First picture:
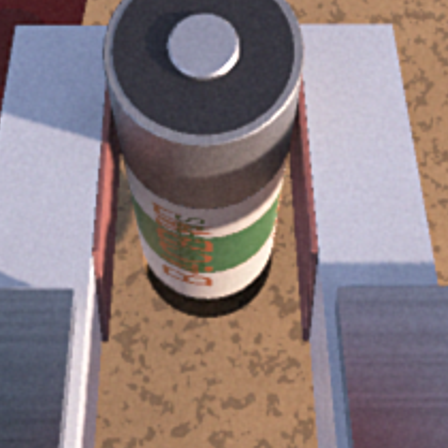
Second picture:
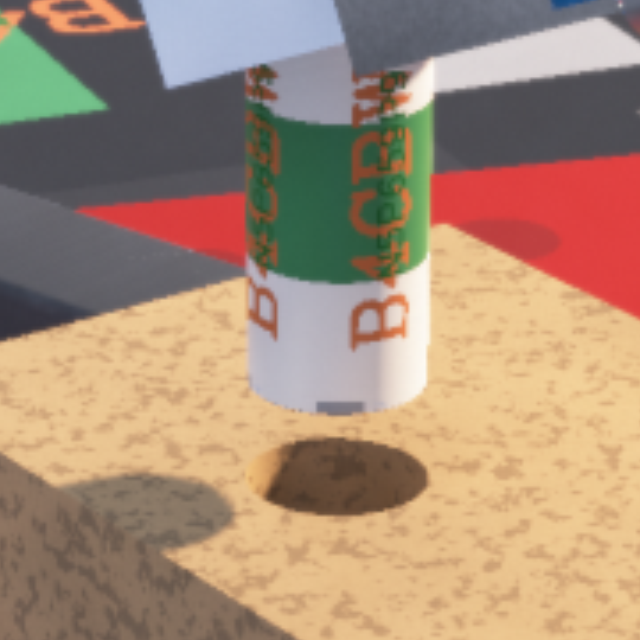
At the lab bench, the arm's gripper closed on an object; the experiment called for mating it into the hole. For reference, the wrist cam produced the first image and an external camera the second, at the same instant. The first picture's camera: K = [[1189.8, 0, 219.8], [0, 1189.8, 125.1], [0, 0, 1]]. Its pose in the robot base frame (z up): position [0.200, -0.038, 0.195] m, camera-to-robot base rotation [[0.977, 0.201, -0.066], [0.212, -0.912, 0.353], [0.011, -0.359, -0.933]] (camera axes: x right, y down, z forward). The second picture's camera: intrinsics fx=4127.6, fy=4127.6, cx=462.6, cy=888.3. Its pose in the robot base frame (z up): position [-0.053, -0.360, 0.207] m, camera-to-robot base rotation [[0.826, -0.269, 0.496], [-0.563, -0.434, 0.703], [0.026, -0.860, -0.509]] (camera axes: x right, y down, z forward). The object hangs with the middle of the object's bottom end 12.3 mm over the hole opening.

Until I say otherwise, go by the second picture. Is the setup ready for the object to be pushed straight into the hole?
Yes. It's lined up and straight, so slide it straight in.
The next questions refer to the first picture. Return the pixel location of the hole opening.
x=207, y=254
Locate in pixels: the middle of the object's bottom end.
x=206, y=233
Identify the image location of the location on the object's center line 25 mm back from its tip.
x=206, y=184
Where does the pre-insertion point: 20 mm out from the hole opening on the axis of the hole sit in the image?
x=207, y=220
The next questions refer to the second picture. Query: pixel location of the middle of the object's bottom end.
x=336, y=380
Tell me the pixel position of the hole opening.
x=337, y=476
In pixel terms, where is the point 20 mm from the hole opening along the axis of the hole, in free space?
x=338, y=318
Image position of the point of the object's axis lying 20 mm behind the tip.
x=338, y=218
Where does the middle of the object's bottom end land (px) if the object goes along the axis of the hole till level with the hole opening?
x=335, y=476
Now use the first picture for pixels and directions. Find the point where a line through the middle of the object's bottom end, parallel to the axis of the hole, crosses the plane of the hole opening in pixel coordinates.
x=206, y=253
